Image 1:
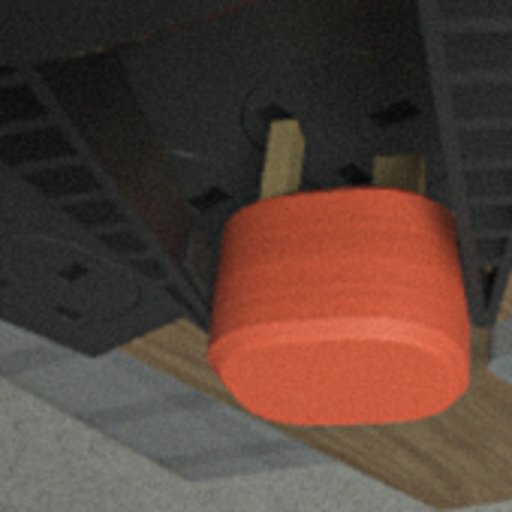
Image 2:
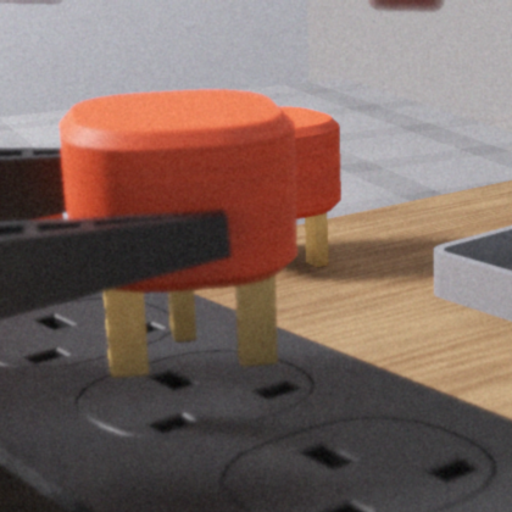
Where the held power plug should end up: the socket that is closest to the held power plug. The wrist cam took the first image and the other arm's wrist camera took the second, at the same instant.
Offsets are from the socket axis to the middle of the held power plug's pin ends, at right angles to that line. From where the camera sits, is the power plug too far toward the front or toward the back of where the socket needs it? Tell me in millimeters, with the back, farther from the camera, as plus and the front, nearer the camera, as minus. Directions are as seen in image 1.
-0.9 mm
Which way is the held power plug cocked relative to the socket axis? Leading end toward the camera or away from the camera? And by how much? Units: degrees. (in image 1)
Toward, 1.0°
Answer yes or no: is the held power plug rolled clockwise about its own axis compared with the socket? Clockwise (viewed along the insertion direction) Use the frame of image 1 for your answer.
Yes
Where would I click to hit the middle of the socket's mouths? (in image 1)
(358, 130)
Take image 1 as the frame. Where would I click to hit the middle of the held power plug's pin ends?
(357, 162)
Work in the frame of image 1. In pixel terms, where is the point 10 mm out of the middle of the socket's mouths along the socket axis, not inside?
(353, 176)
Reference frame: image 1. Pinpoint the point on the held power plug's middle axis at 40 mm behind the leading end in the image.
(340, 375)
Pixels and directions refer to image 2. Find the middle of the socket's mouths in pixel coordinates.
(195, 391)
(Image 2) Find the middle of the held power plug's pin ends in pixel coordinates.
(188, 349)
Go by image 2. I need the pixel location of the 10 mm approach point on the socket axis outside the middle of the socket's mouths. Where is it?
(191, 338)
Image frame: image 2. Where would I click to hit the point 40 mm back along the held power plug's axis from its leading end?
(175, 120)
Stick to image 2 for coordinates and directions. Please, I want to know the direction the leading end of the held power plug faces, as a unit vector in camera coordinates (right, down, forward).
[0.03, 0.91, 0.42]
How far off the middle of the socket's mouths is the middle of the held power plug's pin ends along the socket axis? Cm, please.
0.78 cm
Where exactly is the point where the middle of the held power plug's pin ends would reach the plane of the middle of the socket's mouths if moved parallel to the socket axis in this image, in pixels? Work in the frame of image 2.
(191, 390)
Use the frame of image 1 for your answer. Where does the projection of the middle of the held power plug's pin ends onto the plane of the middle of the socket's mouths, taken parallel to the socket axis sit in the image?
(361, 127)
